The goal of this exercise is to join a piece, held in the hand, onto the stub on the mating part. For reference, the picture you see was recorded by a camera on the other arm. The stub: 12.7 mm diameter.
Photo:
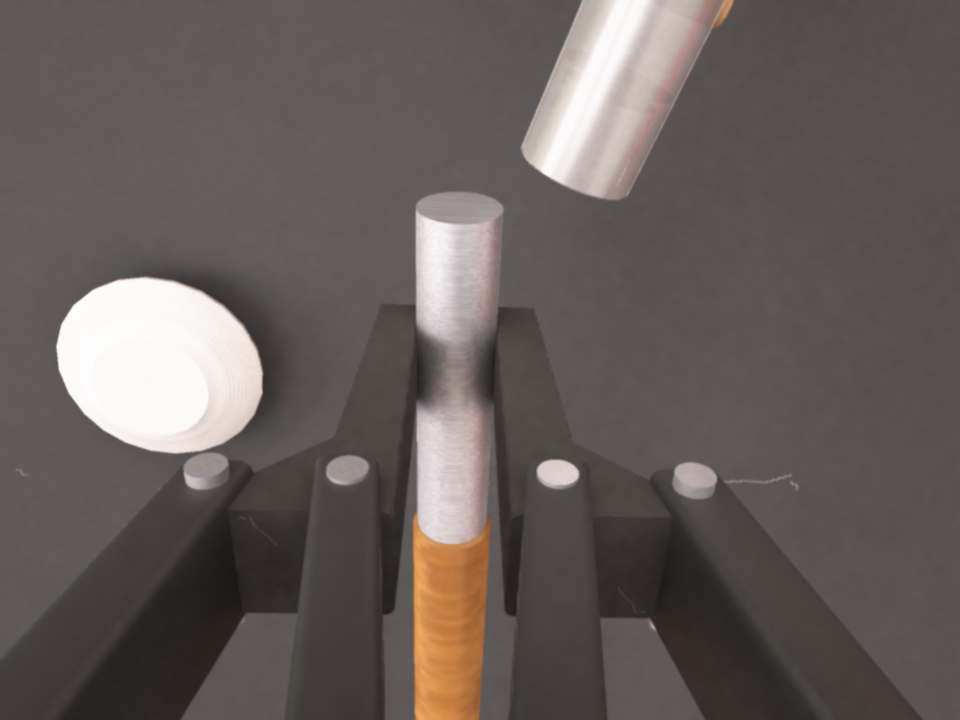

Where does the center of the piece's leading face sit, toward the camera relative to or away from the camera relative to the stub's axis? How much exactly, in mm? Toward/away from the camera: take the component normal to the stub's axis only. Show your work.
Leading end at (574, 171), stub at (459, 207)
Gap along the axis ≈ 4.3 mm
Pushed straight on, it lands at (571, 198)
Its miss has a component of 15.1 px away from the camera
Scale that way ≈ 2.49 px/mm
Offset = 15.1 / 2.49 = 6.1 mm
Final answer: away, 6.1 mm

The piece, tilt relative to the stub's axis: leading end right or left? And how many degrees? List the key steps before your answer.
Leading end at (574, 171)
20 mm back along its center line: (635, 37)
If it were straight, that would be at (589, 26)
The difference has a component of 47.7 px right
At about 7.47 px/mm, that's 47.7 / 7.47 = 6.4 mm
Its back end leans asin(6.4 / 20) = 19° that way, so its leading end points left
Final answer: left, 19°

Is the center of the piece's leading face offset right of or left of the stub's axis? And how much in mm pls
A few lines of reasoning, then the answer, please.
Leading end at (574, 171), stub at (459, 207)
Gap along the axis ≈ 4.3 mm
Pushed straight on, it lands at (571, 198)
Its miss has a component of 111.0 px right
Scale that way ≈ 6.79 px/mm
Offset = 111.0 / 6.79 = 16.3 mm
Final answer: right, 16.3 mm
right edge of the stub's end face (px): (503, 210)
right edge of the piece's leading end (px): (626, 192)
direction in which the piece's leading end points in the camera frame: [-0.36, 0.78, 0.52]
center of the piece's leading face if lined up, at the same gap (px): (460, 178)
